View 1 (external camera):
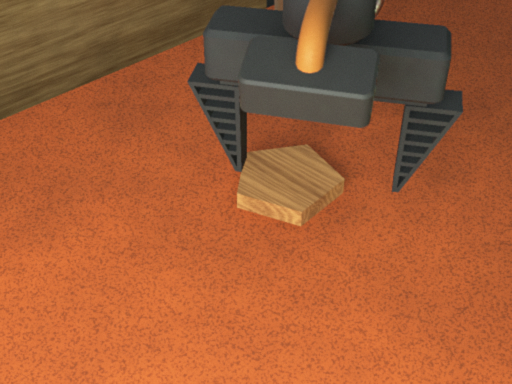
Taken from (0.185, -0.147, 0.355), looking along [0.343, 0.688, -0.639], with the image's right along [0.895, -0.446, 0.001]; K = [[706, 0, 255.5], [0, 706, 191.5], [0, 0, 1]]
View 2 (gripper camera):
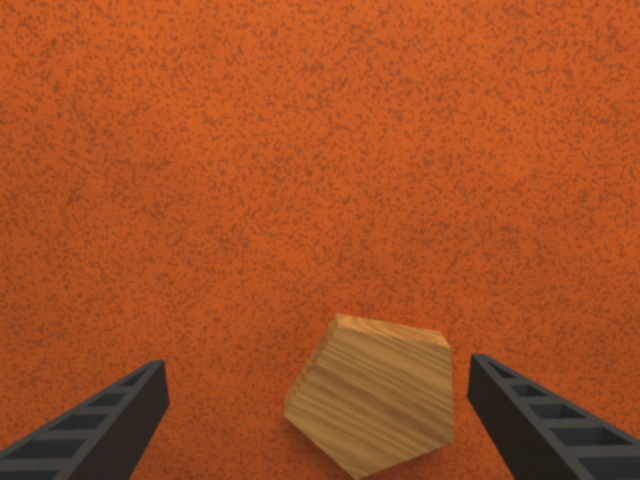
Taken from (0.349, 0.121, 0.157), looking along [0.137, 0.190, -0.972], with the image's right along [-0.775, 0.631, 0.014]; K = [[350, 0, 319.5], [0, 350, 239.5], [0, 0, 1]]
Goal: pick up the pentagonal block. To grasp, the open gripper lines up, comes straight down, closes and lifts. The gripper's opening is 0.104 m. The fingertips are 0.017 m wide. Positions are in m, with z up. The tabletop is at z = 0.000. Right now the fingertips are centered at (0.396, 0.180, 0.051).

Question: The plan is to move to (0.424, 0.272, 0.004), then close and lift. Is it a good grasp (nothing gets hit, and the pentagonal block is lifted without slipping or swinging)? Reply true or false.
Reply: false

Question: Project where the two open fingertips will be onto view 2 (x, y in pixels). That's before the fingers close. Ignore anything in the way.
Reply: (288, 473) and (481, 468)

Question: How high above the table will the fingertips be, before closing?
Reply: 0.004 m
